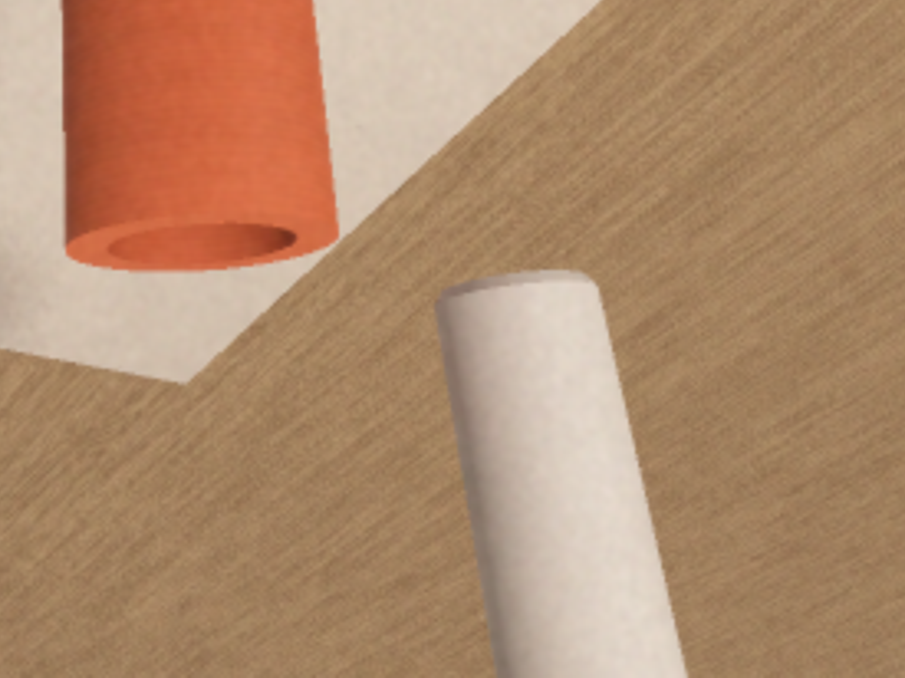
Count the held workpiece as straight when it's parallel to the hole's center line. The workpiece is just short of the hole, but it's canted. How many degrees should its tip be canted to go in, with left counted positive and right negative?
-1.5°

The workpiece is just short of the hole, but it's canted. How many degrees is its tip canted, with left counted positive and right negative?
+1.5°

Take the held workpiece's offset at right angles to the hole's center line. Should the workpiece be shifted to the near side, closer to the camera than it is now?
Yes

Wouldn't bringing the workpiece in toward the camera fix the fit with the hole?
Yes

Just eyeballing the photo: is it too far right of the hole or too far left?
It's too far right.
